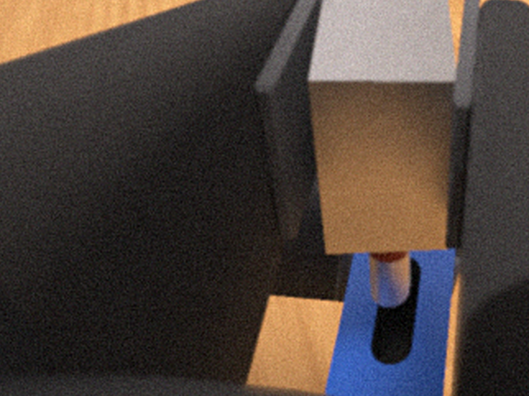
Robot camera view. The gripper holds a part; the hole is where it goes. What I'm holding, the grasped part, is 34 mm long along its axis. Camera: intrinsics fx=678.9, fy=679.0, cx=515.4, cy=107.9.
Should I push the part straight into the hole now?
Not yet. Swing the part's rear end 5.8 degrees toward the camera, pivoting on its leading end. Roll it 7.3 degrees clockwise, as seen from its rear end. Shift the part 1 mm right and 2 mm toward the camera. Then push it straight in.
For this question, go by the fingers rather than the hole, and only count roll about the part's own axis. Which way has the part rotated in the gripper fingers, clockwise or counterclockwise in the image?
Counterclockwise
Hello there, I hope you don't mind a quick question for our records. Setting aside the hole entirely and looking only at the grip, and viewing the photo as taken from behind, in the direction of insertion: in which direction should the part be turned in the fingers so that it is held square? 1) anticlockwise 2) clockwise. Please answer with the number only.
2
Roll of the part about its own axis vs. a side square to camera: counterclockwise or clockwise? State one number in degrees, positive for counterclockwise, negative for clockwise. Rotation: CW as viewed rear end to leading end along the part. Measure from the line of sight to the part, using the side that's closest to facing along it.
-1.4
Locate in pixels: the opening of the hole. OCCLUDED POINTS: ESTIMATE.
(397, 306)
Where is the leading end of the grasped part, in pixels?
(390, 258)
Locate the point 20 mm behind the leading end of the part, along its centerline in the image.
(388, 136)
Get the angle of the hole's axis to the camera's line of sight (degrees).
30.7
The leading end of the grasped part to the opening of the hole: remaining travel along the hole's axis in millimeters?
8 mm
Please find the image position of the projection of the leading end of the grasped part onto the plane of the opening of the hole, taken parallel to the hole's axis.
(391, 293)
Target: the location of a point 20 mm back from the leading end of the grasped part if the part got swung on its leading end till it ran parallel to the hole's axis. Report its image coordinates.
(387, 149)
